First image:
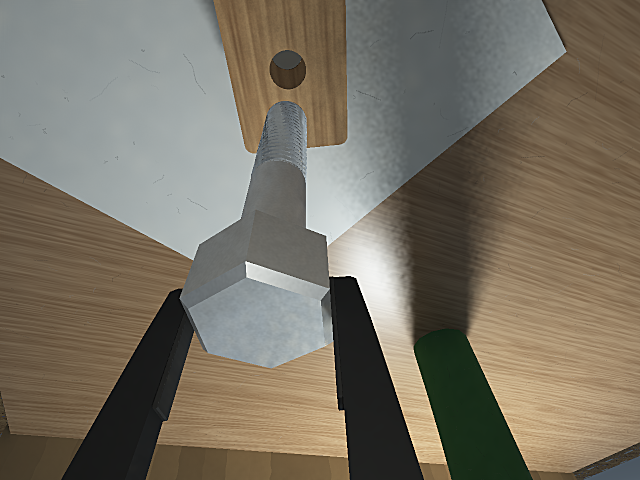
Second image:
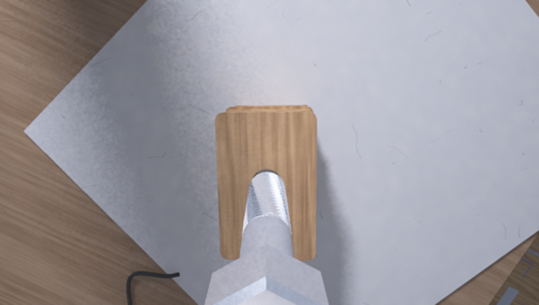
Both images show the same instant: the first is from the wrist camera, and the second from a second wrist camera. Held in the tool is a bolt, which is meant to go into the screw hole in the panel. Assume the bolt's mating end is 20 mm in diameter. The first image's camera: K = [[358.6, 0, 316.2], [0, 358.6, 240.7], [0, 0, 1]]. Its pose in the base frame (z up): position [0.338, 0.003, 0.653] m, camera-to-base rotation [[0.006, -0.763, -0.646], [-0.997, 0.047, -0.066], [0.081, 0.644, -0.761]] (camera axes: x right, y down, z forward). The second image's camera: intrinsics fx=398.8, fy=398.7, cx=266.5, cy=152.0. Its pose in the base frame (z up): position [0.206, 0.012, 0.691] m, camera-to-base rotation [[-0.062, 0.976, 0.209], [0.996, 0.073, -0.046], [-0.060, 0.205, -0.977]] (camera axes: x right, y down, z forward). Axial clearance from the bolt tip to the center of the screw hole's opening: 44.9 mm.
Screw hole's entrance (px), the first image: (287, 70)
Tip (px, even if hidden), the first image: (286, 120)
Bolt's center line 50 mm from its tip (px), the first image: (280, 170)
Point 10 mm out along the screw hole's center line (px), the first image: (288, 75)
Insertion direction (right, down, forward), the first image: [-0.08, -0.64, 0.76]
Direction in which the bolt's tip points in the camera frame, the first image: [-0.02, -0.63, 0.78]
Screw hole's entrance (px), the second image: (266, 184)
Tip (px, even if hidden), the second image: (266, 188)
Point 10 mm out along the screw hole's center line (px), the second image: (265, 188)
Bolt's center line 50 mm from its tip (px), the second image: (266, 226)
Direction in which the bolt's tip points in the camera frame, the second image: [0.00, -0.23, 0.97]
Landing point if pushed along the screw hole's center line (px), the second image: (271, 168)
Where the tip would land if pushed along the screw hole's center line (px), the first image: (285, 90)

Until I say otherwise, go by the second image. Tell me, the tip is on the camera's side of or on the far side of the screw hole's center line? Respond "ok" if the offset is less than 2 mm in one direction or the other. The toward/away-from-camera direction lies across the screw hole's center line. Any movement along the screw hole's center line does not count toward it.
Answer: Camera's side

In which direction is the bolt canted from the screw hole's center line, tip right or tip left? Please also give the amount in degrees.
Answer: Left, 4 degrees

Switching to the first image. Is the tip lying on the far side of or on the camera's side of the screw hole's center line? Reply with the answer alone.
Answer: Far side

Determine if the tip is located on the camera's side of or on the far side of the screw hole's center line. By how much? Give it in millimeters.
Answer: Far side, 10.8 mm
